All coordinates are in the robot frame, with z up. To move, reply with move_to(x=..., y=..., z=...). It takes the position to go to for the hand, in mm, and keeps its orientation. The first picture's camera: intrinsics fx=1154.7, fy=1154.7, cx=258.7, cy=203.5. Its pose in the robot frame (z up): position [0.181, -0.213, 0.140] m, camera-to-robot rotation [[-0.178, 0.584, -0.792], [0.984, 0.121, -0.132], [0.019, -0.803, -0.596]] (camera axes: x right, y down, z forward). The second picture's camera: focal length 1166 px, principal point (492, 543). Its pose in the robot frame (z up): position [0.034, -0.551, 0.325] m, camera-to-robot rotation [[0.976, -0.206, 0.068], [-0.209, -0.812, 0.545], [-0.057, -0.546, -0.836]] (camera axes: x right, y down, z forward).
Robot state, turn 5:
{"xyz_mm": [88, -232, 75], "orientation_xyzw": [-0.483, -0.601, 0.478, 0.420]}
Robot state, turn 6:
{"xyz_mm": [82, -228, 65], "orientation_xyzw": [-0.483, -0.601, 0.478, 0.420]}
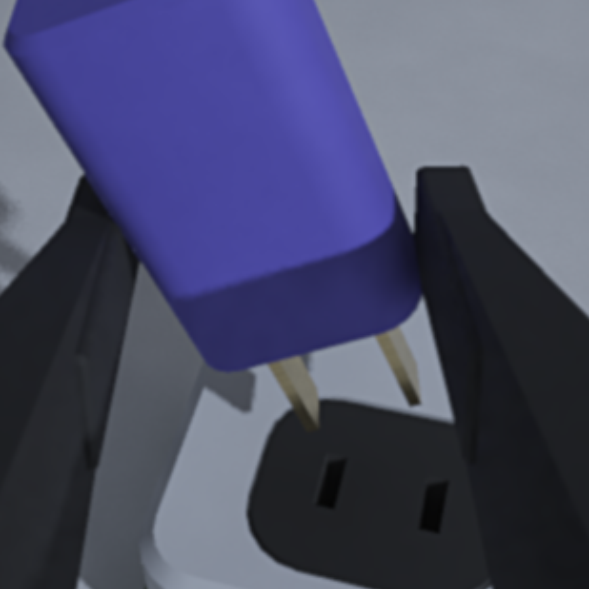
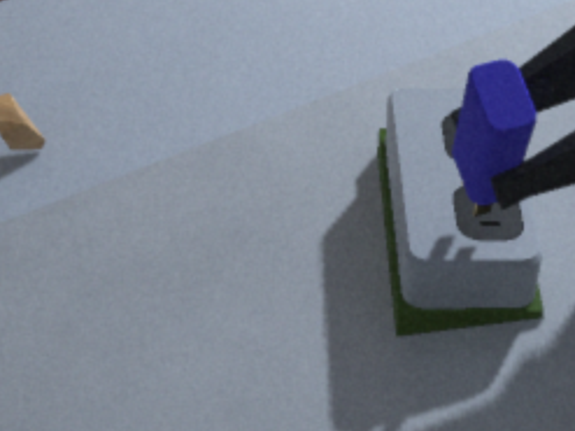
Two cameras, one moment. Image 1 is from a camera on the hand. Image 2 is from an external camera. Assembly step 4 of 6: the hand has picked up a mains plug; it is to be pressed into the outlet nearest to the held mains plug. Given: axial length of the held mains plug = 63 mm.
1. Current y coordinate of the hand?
-228 mm

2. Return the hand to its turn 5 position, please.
move_to(x=88, y=-232, z=75)

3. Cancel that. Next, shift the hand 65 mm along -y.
move_to(x=82, y=-293, z=65)
